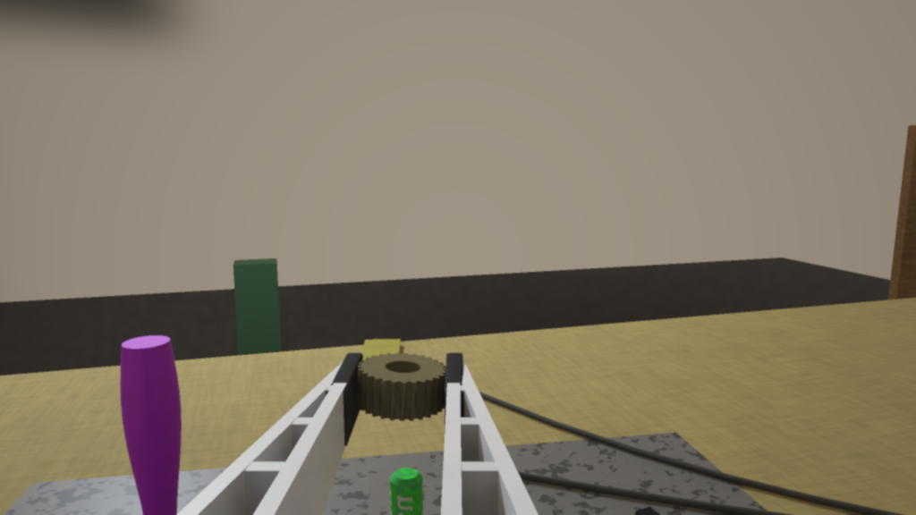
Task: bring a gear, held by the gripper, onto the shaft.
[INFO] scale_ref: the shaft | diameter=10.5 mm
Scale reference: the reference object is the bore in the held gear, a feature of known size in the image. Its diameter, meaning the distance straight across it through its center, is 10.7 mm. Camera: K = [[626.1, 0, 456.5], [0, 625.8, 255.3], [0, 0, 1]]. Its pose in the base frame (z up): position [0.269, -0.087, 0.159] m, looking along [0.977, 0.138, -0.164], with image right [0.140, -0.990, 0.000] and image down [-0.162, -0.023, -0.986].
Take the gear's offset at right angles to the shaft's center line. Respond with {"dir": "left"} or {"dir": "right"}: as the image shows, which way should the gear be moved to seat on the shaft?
{"dir": "right"}

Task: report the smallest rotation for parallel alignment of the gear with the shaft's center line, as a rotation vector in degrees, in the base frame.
[-4, -1, 0]

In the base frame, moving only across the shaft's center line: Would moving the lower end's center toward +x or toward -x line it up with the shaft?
+x

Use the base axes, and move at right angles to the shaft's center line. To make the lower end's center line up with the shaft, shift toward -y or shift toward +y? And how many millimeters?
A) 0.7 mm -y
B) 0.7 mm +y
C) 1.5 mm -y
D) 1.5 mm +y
B

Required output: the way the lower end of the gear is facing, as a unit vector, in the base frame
[-0.02, 0.07, -1.00]

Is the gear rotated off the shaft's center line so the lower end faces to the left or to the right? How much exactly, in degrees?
4 degrees left

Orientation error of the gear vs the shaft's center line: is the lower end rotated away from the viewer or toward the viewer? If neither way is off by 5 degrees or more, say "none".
none

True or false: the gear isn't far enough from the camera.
True

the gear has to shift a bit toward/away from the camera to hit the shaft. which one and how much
away, 8.8 mm

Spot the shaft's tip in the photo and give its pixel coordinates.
[406, 473]

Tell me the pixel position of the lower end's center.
[400, 402]

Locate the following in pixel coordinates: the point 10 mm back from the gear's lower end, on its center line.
[402, 370]

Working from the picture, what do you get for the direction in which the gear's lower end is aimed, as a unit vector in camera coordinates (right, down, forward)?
[-0.07, 0.99, 0.15]

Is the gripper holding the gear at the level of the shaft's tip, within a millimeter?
no

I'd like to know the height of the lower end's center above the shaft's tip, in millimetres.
27.7

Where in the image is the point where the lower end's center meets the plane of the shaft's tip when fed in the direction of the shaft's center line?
[402, 488]
